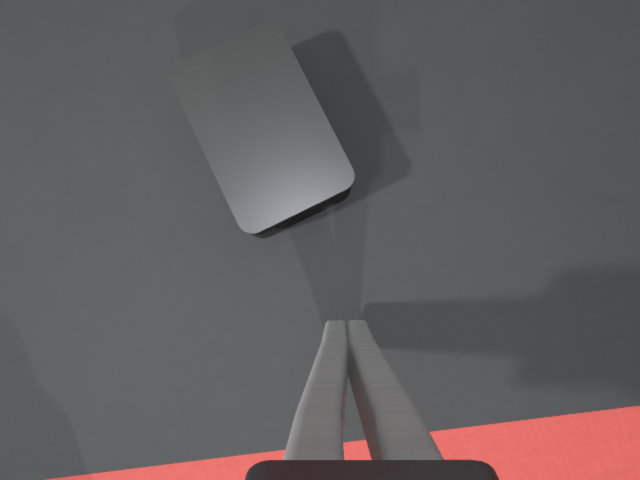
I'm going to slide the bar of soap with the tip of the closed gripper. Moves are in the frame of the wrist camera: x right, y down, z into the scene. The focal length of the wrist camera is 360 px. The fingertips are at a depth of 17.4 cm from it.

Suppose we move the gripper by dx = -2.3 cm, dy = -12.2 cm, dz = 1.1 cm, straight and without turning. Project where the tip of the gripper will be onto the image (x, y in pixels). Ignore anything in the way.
(299, 96)

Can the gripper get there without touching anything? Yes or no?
No

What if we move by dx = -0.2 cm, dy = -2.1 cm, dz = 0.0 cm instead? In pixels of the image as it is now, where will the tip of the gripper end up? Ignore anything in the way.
(342, 296)

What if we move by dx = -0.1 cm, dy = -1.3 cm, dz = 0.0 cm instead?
(344, 314)
